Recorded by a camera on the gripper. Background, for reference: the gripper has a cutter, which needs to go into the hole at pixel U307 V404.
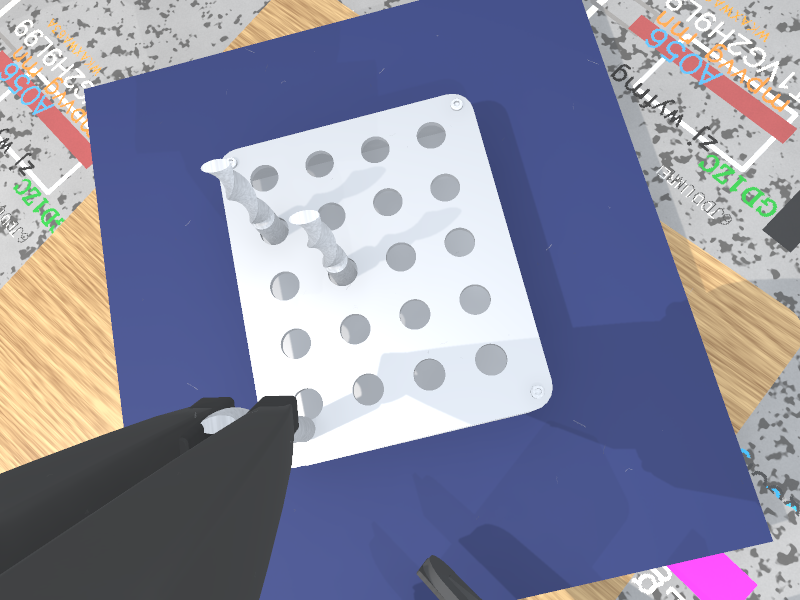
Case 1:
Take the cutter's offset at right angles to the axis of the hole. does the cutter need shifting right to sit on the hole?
yes
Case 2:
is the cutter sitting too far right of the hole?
no
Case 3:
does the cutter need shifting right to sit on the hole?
yes
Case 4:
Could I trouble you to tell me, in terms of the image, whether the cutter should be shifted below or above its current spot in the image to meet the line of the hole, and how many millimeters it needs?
Above, 8 mm
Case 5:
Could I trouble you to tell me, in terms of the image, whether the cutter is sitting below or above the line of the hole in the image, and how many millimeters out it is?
Below, 8 mm
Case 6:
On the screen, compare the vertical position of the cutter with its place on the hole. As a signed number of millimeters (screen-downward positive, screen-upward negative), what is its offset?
+8 mm
